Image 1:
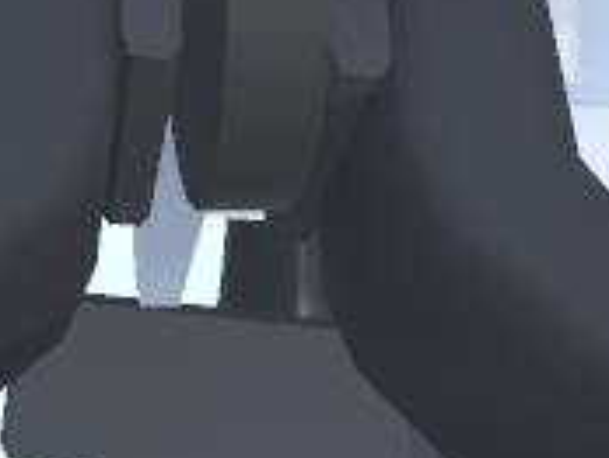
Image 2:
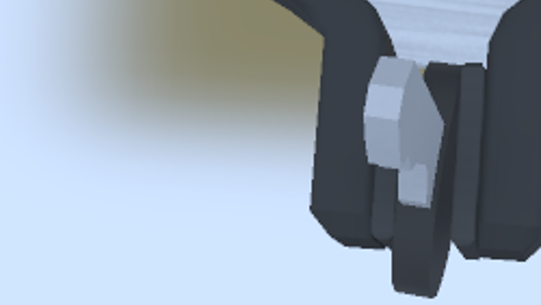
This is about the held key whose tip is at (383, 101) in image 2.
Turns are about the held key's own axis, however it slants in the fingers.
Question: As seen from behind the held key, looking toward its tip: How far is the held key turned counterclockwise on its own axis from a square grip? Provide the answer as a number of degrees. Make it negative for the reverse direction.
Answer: 5
